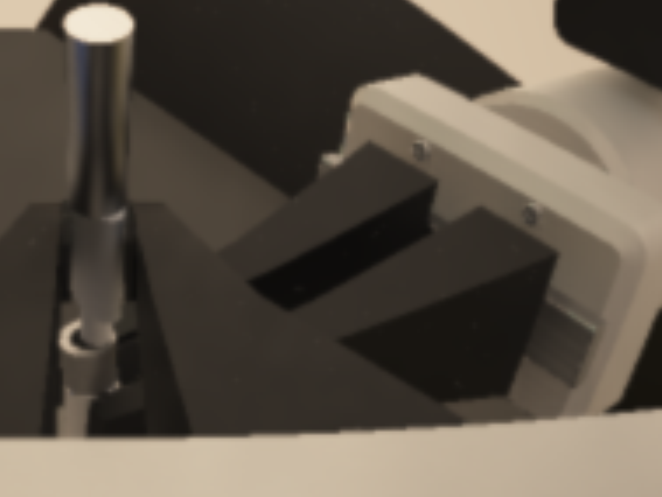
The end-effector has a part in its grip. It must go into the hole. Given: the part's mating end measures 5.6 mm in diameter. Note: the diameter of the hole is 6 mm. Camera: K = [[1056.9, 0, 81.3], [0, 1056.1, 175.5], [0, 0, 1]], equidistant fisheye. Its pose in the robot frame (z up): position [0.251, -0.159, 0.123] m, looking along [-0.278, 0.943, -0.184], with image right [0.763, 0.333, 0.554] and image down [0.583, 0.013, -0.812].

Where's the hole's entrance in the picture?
[87, 337]
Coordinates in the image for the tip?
[96, 333]
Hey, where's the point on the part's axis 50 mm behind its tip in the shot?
[98, 101]
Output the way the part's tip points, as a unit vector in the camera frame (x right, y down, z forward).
[0.00, 0.75, 0.66]
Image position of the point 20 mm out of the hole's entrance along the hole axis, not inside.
[80, 244]
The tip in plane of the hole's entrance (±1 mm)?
yes
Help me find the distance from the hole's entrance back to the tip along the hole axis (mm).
0.9 mm
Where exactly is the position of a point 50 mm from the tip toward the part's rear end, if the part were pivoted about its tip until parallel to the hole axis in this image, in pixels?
[79, 73]
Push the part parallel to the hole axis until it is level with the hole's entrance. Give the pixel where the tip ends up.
[96, 337]
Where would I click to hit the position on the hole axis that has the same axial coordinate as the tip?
[86, 333]
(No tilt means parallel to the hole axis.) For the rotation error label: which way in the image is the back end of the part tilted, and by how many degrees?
Right, 3°
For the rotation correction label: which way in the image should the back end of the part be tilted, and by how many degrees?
Left, 3°
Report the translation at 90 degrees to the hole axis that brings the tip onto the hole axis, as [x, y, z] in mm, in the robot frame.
[-1.2, -0.4, -0.9]
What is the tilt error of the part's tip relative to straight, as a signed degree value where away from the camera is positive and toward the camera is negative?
+9°
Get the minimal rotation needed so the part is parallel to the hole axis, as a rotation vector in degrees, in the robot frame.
[-5, -5, -6]
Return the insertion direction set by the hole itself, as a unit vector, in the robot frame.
[0.38, 0.54, -0.75]
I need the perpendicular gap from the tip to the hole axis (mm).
1.6 mm
